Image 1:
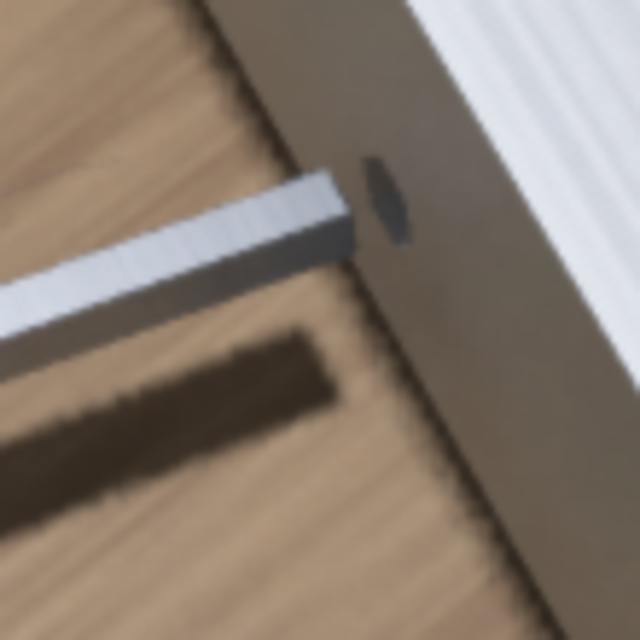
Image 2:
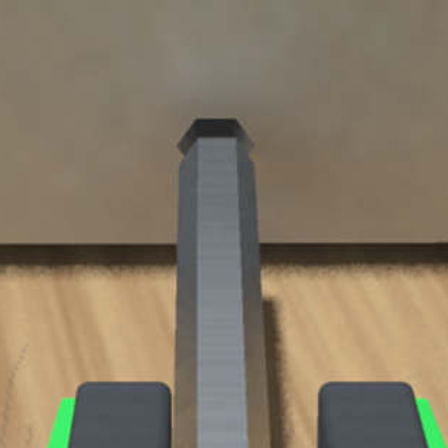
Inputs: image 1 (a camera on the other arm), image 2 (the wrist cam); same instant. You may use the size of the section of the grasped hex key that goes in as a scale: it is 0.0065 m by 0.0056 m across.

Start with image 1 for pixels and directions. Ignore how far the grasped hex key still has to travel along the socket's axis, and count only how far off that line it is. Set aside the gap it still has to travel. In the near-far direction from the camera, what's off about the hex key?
It's too near the camera.
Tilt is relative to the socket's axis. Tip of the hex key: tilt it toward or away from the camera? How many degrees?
Toward, 2°
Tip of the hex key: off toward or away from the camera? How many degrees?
Away, 2°
